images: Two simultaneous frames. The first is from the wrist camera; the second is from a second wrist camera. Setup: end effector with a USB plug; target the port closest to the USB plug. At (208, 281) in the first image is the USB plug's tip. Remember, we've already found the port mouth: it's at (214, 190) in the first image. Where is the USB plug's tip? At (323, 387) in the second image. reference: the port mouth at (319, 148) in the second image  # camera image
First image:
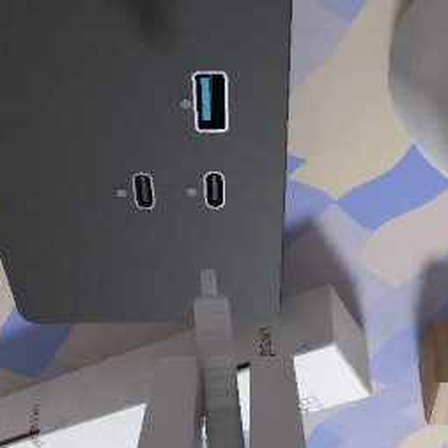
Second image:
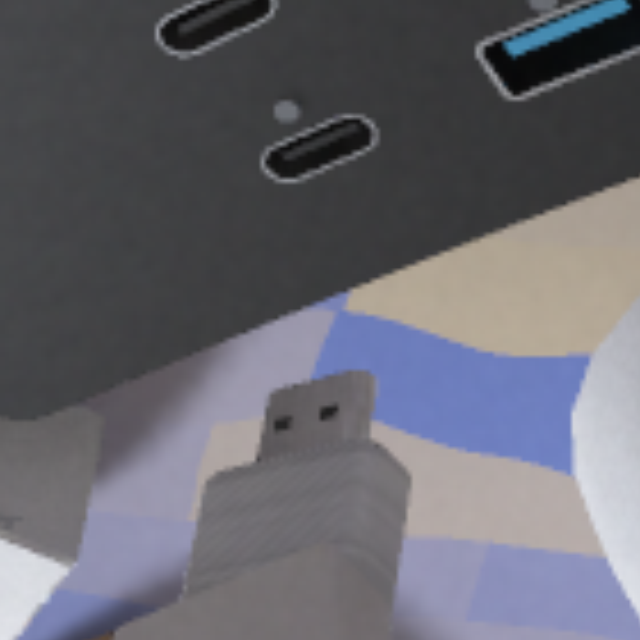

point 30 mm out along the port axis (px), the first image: (209, 305)
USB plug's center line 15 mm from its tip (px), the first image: (216, 357)
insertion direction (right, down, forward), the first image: [0.00, -0.85, 0.53]
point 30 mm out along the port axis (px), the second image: (281, 434)
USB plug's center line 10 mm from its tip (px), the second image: (300, 514)
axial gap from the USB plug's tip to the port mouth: 27 mm
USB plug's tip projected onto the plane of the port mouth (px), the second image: (352, 132)
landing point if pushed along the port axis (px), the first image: (213, 178)
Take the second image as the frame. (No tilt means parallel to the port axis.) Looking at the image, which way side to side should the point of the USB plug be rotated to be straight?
Left
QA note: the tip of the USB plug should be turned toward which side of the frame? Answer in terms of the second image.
Left
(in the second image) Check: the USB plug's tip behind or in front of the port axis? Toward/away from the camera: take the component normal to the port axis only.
in front
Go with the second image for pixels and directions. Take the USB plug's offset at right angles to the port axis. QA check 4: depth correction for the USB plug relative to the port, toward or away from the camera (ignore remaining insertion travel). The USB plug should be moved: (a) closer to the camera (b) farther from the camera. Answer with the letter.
b
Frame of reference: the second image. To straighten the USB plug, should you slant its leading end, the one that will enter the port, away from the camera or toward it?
away
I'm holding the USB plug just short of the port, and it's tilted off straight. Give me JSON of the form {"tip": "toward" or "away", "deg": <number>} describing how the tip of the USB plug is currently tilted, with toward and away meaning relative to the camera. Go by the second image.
{"tip": "toward", "deg": 10}
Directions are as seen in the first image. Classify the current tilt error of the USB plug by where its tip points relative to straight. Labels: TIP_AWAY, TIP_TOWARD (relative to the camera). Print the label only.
TIP_TOWARD
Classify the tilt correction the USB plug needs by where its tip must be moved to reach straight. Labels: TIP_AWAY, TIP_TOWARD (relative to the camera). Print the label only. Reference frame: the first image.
TIP_AWAY
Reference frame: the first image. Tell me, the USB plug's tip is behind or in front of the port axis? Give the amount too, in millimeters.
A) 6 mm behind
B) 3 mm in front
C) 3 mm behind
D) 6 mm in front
B
